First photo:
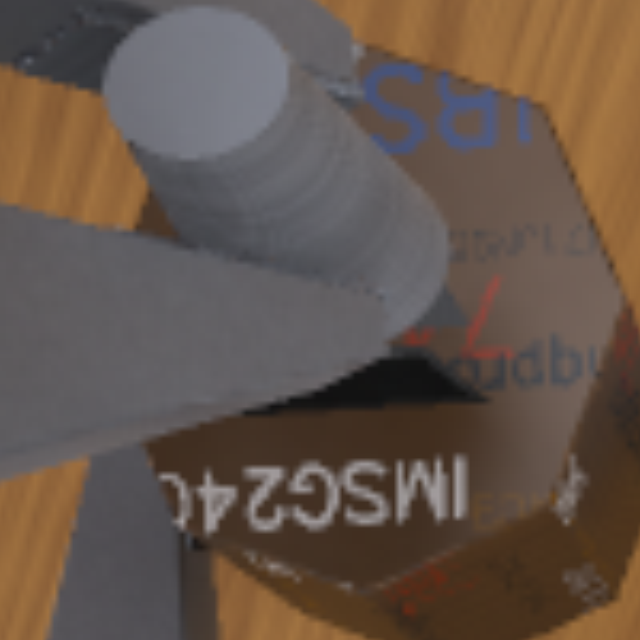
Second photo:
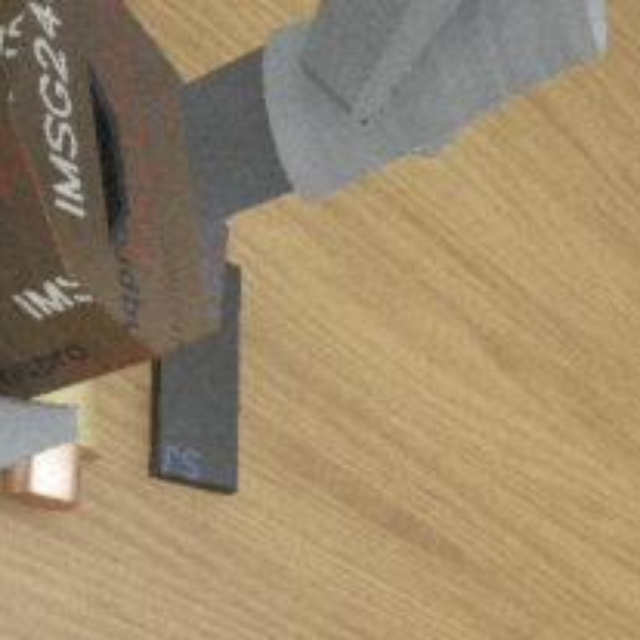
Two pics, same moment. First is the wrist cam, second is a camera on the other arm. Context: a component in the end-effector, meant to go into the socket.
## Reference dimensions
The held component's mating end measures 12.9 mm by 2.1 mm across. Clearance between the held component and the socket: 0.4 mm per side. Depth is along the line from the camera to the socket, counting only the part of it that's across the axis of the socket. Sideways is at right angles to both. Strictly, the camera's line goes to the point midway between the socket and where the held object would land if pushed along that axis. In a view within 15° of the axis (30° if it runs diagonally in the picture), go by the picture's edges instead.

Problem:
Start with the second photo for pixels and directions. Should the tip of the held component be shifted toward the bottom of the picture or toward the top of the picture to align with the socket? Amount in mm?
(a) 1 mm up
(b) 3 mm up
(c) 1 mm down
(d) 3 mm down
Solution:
b
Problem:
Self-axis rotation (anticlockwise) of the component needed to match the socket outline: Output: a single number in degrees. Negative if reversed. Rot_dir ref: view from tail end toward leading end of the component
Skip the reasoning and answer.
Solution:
0.0
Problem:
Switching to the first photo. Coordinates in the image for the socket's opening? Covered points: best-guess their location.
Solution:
[359, 379]
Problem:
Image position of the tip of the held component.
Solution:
[370, 316]
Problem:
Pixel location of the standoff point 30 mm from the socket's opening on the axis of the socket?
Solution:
[225, 218]
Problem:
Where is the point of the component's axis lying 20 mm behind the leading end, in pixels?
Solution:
[284, 201]
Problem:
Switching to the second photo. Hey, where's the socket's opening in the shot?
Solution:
[111, 159]
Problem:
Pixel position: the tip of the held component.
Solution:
[193, 162]
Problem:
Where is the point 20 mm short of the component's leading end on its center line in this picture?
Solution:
[395, 73]
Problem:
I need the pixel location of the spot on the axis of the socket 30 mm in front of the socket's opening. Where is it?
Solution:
[407, 22]
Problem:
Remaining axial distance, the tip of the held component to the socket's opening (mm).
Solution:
8 mm
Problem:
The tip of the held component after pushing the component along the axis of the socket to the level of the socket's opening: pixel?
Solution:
[124, 193]
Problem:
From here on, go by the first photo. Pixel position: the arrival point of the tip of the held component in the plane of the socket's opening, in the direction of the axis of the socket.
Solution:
[399, 354]
